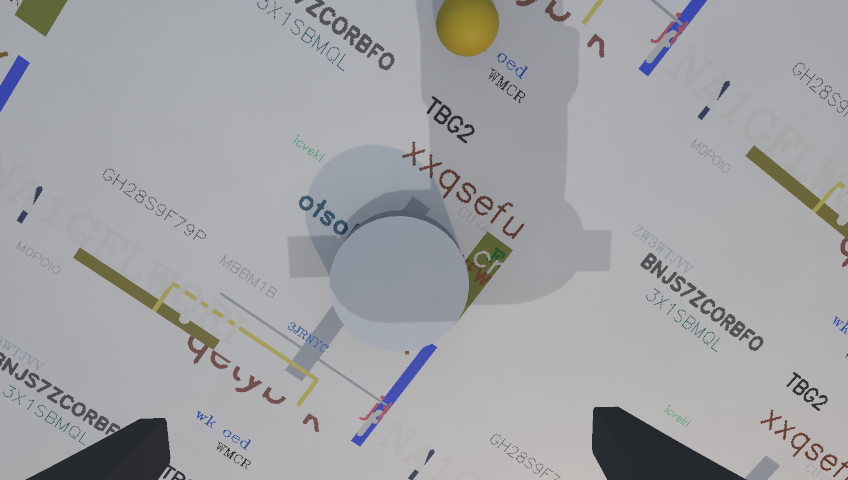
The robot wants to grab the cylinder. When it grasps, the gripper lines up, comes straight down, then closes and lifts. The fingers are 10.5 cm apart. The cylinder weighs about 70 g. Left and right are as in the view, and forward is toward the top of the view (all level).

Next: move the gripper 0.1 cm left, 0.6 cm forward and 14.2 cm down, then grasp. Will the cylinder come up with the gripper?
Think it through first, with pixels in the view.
Open fingertips: (289, 277) and (501, 273)
Their height above the table: 1.2 cm
Way in: clear.
The fingers overlap it by 1.0 cm from their tips.
Width at the pads: 6.6 cm
Once gripped, the pads press on it head-on.
Weight: about 70 g
Center of mass: (399, 279), 0.2 cm horizontally from the middle of where it's gripped
The pads can hold that.
Answer: Yes.

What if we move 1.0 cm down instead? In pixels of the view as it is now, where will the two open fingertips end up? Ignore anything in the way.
(184, 419) and (580, 409)

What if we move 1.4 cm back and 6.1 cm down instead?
(245, 385) and (537, 378)
